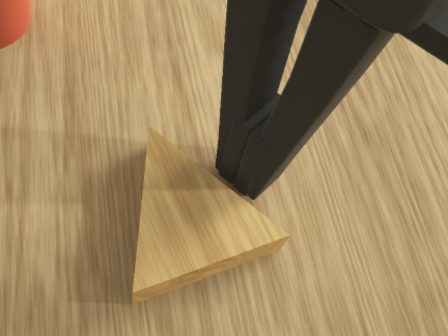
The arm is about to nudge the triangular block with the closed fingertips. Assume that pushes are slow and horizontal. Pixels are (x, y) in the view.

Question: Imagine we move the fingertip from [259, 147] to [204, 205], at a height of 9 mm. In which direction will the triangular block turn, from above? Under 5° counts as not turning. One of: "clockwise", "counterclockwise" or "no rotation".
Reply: no rotation
